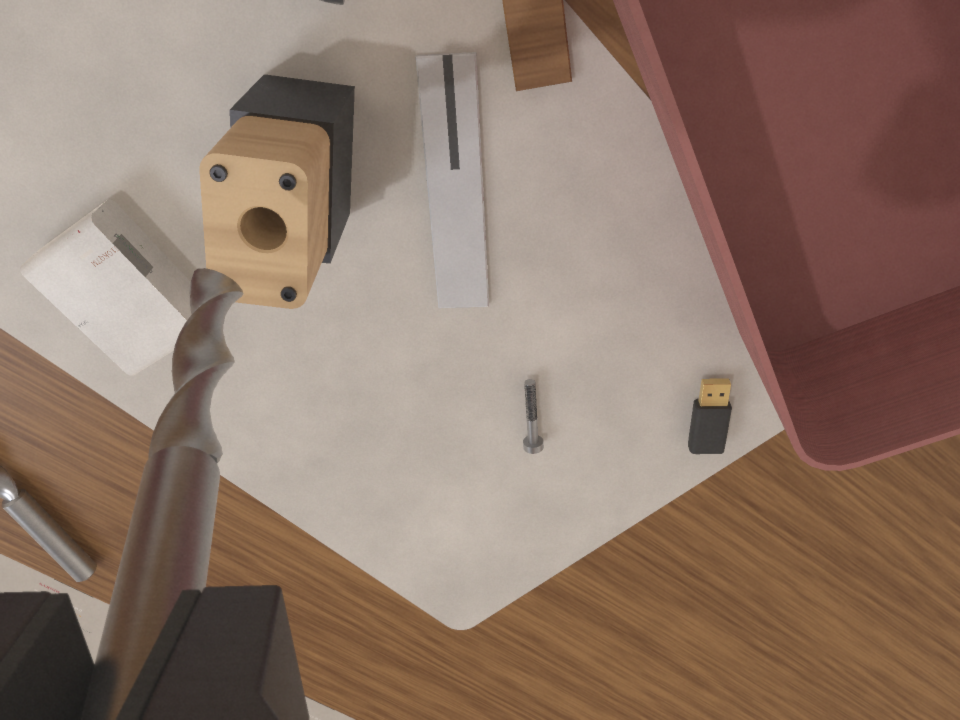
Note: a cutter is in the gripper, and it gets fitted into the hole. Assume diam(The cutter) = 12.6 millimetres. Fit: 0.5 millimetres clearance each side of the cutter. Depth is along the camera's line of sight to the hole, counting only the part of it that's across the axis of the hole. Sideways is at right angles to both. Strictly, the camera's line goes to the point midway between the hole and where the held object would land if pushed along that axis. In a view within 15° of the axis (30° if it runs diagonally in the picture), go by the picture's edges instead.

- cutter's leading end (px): (218, 282)
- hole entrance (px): (262, 229)
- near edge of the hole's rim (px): (273, 212)
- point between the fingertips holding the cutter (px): (149, 659)
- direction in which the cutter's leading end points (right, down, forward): [-0.18, -0.54, 0.82]
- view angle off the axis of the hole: 29°
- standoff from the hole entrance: 41.3 mm
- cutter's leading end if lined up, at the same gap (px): (222, 298)
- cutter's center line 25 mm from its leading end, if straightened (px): (185, 335)
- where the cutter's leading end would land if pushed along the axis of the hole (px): (259, 216)
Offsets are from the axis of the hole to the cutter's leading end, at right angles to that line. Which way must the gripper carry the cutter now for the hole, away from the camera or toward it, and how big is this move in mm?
Away from the camera, 3.3 mm.
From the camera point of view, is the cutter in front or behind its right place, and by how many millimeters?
In front, 3.3 mm
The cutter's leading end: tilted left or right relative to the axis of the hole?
left
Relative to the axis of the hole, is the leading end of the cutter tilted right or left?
left
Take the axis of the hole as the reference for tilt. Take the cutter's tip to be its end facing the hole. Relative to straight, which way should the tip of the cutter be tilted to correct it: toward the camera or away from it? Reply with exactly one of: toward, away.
toward
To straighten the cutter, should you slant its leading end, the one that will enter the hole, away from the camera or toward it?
toward
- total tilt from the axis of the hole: 12°
